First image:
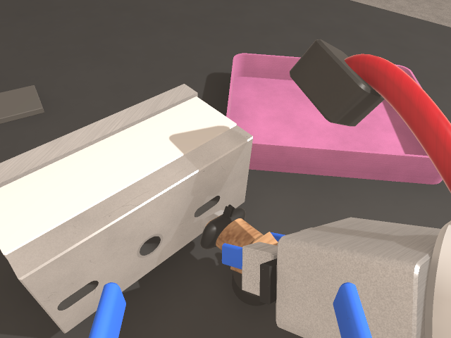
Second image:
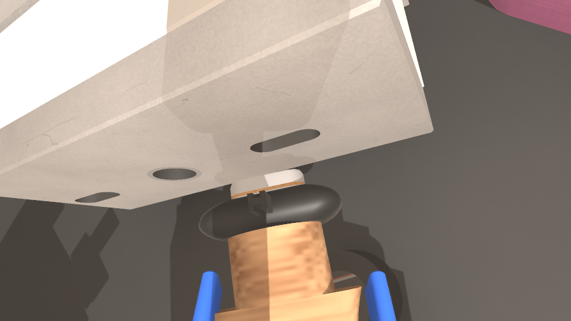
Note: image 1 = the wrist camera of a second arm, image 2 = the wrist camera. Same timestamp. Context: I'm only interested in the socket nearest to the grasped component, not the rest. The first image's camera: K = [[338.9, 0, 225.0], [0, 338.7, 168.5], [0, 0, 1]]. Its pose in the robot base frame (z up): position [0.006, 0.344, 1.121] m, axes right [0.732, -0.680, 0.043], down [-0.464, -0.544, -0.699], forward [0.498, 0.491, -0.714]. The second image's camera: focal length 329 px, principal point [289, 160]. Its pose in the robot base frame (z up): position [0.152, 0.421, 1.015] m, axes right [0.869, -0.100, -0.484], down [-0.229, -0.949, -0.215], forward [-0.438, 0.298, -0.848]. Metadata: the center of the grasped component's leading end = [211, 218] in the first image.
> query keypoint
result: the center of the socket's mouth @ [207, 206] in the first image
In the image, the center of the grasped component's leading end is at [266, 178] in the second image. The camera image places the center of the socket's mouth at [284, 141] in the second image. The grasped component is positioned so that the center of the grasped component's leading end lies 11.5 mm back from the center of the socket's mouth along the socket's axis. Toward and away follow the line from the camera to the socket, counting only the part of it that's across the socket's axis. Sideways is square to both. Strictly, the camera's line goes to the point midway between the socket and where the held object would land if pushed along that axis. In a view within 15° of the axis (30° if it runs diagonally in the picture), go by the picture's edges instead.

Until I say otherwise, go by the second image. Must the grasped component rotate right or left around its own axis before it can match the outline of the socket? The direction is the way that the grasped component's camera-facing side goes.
Left
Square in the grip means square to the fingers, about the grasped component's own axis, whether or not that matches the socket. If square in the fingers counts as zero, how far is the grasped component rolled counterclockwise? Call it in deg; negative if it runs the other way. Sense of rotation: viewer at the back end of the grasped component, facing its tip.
9
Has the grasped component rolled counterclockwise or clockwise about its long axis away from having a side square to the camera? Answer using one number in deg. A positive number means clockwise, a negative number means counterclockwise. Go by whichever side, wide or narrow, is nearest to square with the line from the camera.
-11
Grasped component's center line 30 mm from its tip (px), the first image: [245, 244]
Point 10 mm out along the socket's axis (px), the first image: [216, 214]
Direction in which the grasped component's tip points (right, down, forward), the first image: [-0.74, -0.51, 0.45]
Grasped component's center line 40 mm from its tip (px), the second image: [288, 318]
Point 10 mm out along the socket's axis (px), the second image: [287, 171]
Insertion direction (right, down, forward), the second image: [-0.10, -0.95, 0.30]
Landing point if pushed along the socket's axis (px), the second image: [263, 143]
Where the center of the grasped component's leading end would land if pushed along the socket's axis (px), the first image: [201, 208]
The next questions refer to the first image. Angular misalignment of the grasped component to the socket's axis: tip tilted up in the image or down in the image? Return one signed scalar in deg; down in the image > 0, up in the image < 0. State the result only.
4
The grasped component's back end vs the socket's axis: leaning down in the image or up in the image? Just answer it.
Up
